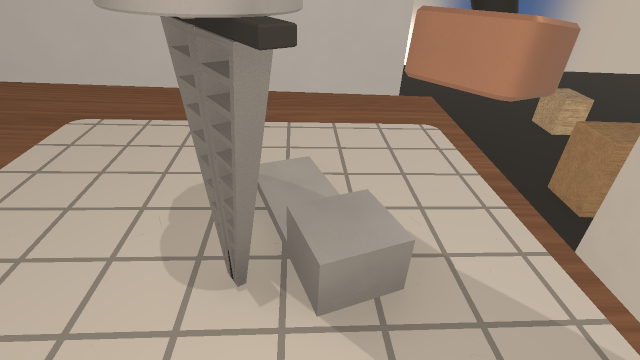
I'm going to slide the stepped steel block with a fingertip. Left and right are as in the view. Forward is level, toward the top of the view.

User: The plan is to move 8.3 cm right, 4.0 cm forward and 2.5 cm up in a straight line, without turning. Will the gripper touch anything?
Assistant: Yes
